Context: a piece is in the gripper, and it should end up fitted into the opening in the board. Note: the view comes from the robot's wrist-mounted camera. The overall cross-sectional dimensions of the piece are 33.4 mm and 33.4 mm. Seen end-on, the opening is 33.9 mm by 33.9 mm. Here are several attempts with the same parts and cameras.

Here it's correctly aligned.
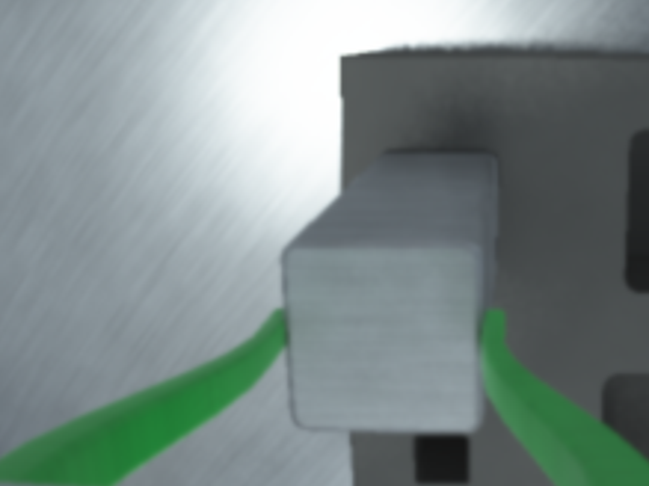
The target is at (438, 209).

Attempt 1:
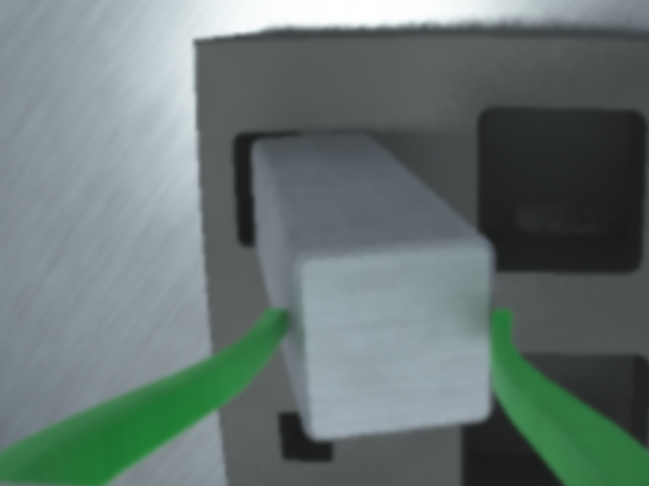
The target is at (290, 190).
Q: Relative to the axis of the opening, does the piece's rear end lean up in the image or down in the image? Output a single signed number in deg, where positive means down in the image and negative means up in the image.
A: 2
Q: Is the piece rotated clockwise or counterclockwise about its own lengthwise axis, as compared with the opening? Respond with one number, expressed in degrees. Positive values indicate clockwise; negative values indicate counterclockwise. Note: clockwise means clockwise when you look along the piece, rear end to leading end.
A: 0
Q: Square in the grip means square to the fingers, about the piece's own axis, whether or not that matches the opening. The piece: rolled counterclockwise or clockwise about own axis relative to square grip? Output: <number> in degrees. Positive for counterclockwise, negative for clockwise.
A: 0
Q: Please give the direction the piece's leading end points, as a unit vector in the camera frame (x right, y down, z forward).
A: [-0.35, -0.32, 0.88]
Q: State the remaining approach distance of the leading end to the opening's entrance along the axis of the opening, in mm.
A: Hard to tell at this size: probably 3 to 33 mm. A closer look would help.

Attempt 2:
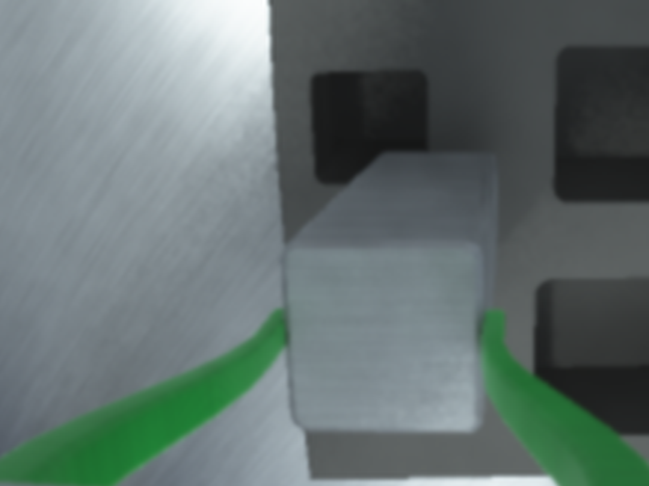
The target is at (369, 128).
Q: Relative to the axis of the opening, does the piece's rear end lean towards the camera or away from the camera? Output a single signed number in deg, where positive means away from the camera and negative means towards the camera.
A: -8
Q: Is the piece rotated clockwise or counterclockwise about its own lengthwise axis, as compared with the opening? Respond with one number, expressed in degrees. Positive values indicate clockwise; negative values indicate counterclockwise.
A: 1
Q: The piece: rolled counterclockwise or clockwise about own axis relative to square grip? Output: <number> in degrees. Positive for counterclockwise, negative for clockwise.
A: 0
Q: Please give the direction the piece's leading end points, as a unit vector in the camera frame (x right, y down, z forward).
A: [-0.04, -0.29, 0.96]
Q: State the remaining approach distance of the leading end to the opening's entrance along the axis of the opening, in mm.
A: Hard to tell at this size: probably 10 to 40 mm. A closer look would help.

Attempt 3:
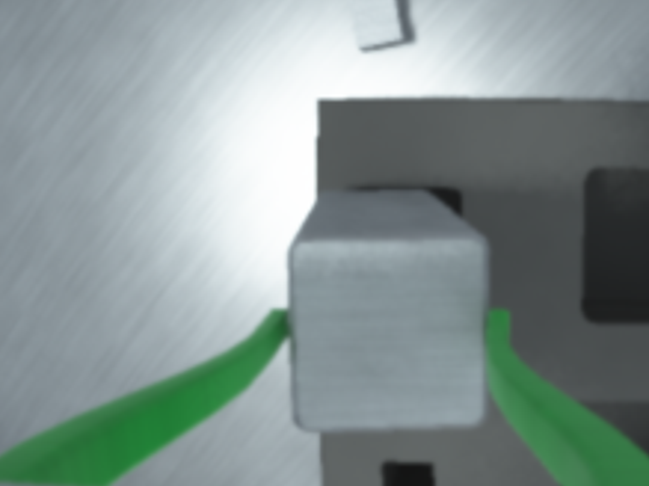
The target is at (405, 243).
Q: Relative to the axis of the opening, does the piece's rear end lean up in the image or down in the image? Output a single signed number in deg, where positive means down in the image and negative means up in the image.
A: 1
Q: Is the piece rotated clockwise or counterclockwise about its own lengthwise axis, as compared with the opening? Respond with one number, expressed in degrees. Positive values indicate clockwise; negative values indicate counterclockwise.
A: 0
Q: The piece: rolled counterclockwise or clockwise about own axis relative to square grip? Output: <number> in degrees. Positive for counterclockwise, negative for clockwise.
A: 0
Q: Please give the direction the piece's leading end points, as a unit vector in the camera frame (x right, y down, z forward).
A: [-0.20, -0.19, 0.96]
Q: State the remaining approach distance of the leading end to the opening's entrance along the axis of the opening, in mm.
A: Hard to tell from nearly end-on: probably 15 to 46 mm. A side view would help.

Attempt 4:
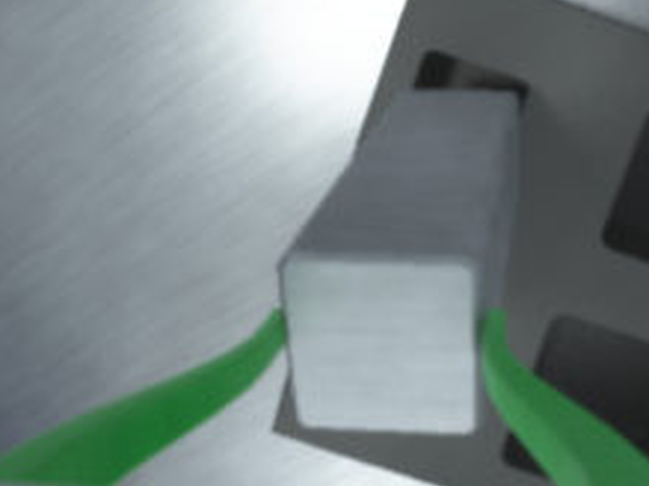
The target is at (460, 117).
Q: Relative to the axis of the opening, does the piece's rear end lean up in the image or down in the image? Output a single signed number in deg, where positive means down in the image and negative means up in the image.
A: 8
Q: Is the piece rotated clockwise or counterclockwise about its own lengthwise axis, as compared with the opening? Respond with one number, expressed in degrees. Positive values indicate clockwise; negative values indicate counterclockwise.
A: -19
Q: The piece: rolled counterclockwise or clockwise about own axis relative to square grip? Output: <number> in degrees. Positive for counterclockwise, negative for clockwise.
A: 0
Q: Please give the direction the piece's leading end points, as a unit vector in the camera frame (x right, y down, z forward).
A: [0.02, -0.44, 0.90]
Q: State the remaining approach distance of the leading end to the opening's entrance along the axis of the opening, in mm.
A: Hard to tell from nearly end-on: probably 26 to 58 mm. A side view would help.

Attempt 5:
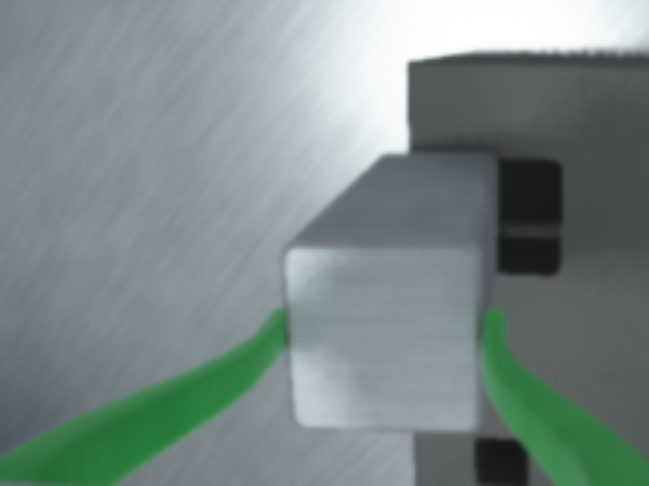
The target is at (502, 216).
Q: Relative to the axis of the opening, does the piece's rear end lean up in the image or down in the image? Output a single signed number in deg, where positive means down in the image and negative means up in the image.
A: -1
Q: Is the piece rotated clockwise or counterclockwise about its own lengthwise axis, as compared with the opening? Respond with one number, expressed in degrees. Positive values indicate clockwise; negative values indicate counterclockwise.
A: 0
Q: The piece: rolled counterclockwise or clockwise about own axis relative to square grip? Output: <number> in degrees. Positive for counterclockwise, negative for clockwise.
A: 0
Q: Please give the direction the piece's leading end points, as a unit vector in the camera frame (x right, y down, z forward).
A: [-0.04, -0.29, 0.96]
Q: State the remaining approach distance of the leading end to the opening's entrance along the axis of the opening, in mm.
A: Hard to tell from nearly end-on: probably 2 to 31 mm. A side view would help.

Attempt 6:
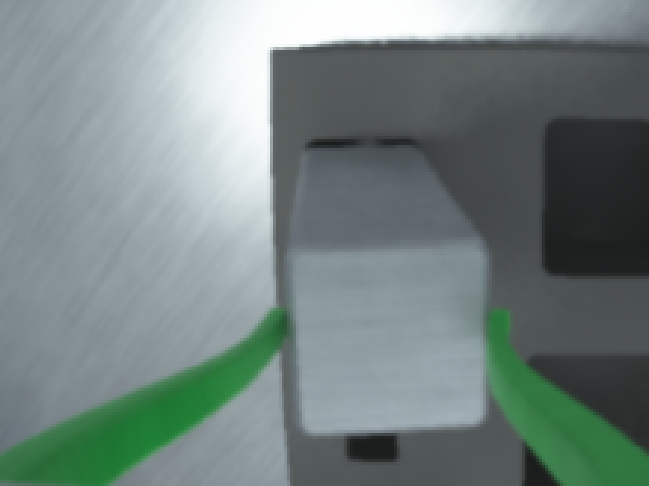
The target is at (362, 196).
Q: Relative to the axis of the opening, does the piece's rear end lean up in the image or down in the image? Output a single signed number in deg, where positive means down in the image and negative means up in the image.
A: 1
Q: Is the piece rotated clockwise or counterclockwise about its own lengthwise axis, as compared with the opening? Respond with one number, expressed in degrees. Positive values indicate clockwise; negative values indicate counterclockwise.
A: 0
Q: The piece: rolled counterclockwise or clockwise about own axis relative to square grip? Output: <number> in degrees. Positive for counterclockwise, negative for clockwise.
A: 0
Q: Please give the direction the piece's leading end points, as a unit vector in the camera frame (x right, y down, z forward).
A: [-0.23, -0.30, 0.93]
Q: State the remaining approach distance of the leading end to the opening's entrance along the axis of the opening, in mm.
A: Hard to tell from nearly end-on: probably 11 to 42 mm. A side view would help.

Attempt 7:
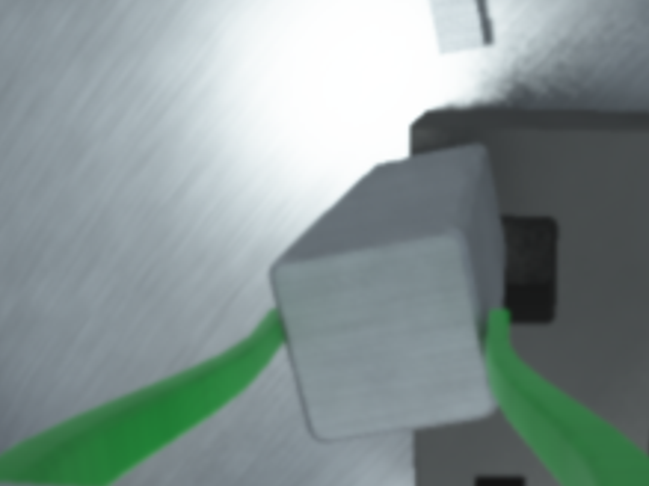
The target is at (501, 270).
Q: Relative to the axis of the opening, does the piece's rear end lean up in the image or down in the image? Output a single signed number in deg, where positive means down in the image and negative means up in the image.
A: 0
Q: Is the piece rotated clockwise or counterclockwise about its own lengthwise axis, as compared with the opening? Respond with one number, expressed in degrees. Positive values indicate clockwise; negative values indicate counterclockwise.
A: -11
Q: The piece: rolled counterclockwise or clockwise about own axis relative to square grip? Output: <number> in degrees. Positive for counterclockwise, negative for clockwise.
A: 11
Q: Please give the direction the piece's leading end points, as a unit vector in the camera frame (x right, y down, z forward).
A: [-0.04, -0.29, 0.96]
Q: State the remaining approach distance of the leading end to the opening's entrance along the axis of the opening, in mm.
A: Hard to tell from nearly end-on: probably 14 to 45 mm. A side view would help.
